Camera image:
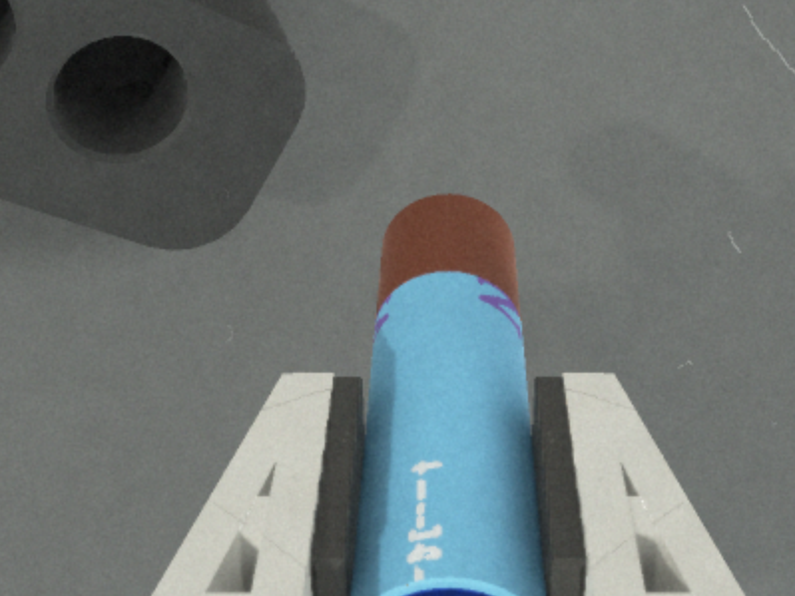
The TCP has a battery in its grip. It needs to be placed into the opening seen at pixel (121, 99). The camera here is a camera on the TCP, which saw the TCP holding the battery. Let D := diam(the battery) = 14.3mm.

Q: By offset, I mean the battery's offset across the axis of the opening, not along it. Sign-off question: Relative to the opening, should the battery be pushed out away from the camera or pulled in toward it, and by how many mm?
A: In toward the camera, 19.9 mm

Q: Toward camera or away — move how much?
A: 19.9 mm toward the camera.

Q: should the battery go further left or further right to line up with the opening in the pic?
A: further left

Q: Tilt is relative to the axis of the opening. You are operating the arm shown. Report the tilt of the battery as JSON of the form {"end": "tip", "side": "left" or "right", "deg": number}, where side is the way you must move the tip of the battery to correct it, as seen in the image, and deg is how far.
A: {"end": "tip", "side": "left", "deg": 17.1}

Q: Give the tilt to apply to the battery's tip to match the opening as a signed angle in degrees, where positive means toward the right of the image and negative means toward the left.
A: -17.1°

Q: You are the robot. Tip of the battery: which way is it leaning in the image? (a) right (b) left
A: a
